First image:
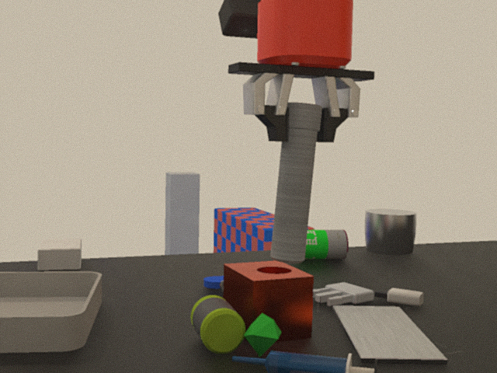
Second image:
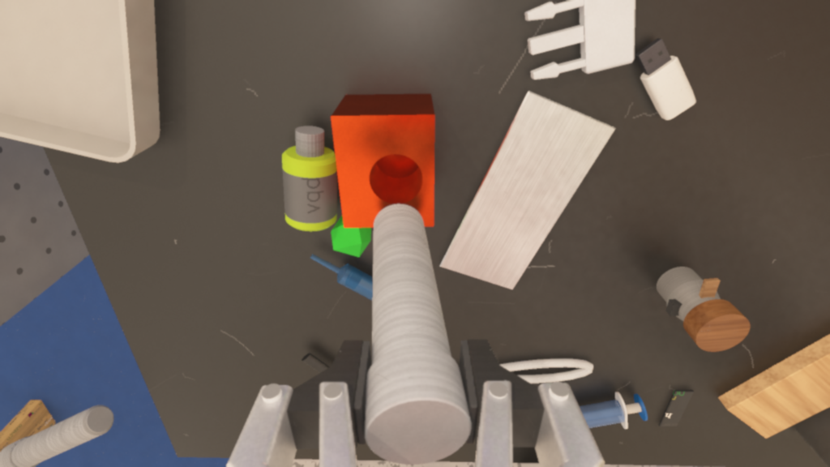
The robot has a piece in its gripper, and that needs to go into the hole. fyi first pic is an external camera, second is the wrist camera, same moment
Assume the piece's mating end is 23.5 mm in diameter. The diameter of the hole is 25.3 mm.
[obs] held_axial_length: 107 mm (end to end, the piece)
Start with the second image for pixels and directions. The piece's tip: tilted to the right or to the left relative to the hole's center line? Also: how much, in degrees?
4° left
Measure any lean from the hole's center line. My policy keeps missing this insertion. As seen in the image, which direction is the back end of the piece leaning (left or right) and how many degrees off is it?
Right, 4 degrees
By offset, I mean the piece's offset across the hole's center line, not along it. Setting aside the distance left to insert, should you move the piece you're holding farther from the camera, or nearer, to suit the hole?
Nearer
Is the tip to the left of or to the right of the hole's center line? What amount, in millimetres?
2.8 mm right
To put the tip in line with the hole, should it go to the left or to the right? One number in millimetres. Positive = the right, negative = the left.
-2.8
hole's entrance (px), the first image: (274, 270)
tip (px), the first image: (287, 260)
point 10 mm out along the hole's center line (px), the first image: (274, 256)
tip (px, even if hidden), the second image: (398, 224)
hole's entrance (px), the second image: (396, 179)
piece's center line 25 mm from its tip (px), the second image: (401, 253)
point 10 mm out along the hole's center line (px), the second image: (395, 188)
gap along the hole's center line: 10.4 mm
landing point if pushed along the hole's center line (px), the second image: (399, 214)
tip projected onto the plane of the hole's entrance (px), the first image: (286, 275)
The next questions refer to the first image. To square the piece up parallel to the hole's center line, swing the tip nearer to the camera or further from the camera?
further
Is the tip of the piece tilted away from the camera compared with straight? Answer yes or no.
no
